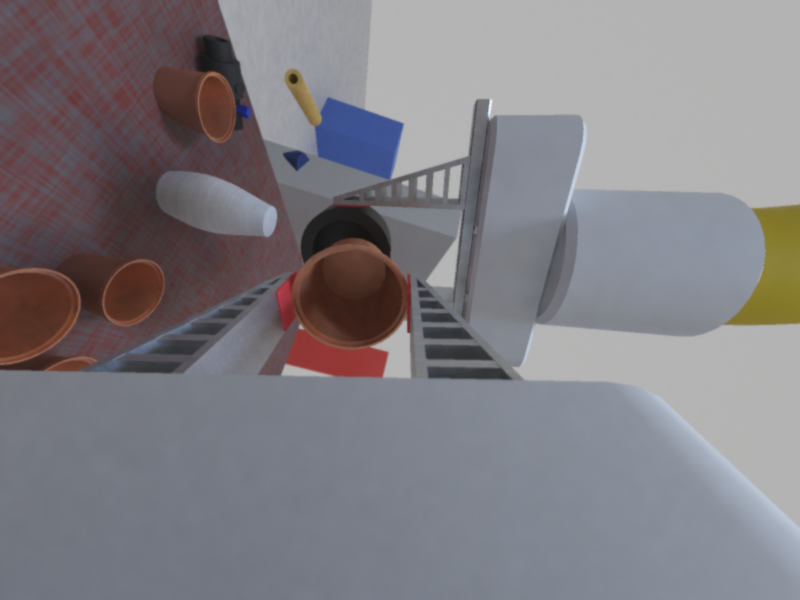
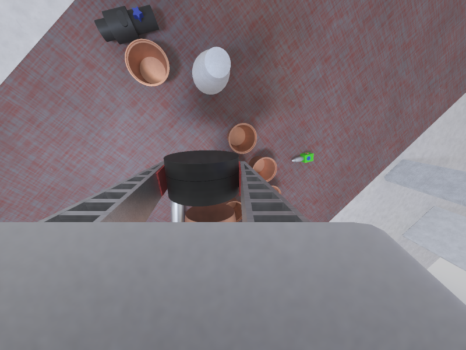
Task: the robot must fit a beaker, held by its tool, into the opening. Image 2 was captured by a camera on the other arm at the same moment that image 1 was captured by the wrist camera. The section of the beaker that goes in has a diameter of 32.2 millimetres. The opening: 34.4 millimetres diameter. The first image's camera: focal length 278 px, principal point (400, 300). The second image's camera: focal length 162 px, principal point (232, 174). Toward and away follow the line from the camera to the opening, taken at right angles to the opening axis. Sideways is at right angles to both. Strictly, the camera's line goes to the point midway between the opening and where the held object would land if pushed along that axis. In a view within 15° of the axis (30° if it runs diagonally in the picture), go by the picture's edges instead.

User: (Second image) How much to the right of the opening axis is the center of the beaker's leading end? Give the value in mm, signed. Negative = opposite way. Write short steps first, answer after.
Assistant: Leading end at (210, 211), opening at (204, 190)
Gap along the axis ≈ 12.7 mm
Pushed straight in, it lands at (209, 193)
Its miss has a component of 5.0 px right
Scale that way ≈ 1.53 px/mm
Offset = 5.0 / 1.53 = 3.3 mm
Answer: 3.3
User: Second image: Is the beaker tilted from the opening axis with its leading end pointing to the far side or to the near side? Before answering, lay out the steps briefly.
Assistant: Leading end at (210, 211)
10 mm back along its center line: (210, 225)
If it were straight, that would be at (211, 224)
The difference has a component of 0.8 px to the near side
At about 0.84 px/mm, that's 0.8 / 0.84 = 1.0 mm
Its back end leans asin(1.0 / 10) = 6° that way, so its leading end points to the far side
Answer: Far side
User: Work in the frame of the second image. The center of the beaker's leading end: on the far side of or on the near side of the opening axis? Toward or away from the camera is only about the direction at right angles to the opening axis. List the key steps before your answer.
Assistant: The second image: leading end at (210, 211), opening at (204, 190)
The first image: leading end at (354, 270), opening at (345, 254)
Let g be the gap along the axis, d the offset away from the second image's camera, and s the offset to the right in the second image
s ≈ 3.3 mm
In the second image it looks 14.2 mm out along the axis: 0.93 g - 0.37 d + 0.01 s = 14.2
In the first image it looks 7.2 mm across the axis (right is positive): -0.94 d + 0.33 s = 7.2
Solving: g = 12.6 mm, d = -6.5 mm
Answer: Near side
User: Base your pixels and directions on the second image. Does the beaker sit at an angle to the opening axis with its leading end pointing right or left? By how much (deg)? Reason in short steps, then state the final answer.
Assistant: Leading end at (210, 211)
10 mm back along its center line: (210, 225)
If it were straight, that would be at (211, 224)
The difference has a component of 0.3 px left
At about 1.48 px/mm, that's 0.3 / 1.48 = 0.2 mm
Its back end leans asin(0.2 / 10) = 1° that way, so its leading end points right
Answer: 1° right
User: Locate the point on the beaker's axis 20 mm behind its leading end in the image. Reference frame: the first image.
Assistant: (353, 287)
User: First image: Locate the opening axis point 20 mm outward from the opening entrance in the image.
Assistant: (339, 267)
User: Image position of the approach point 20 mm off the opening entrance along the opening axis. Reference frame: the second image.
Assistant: (205, 216)
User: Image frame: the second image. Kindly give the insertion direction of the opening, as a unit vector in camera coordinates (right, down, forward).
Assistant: [0.00, -0.96, -0.29]
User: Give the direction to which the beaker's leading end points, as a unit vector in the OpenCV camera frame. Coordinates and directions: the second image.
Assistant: [0.00, -0.98, -0.20]
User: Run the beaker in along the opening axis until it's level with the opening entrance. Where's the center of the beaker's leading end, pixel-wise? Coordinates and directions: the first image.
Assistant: (357, 262)
